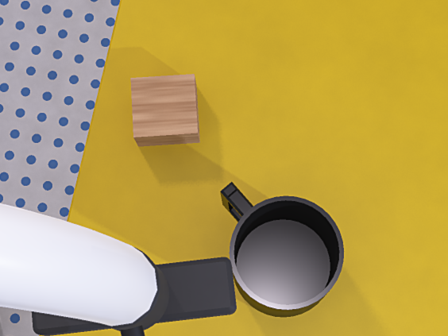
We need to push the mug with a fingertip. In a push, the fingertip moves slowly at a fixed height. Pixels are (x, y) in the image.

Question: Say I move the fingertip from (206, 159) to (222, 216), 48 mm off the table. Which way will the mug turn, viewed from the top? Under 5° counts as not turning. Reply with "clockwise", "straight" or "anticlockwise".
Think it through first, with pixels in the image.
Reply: In the image, it goes mostly down.
The center of mass is at (279, 255).
The push's line passes left of the center of mass.
Pushing down, left of the center of mass, turns it counterclockwise.
Answer: anticlockwise
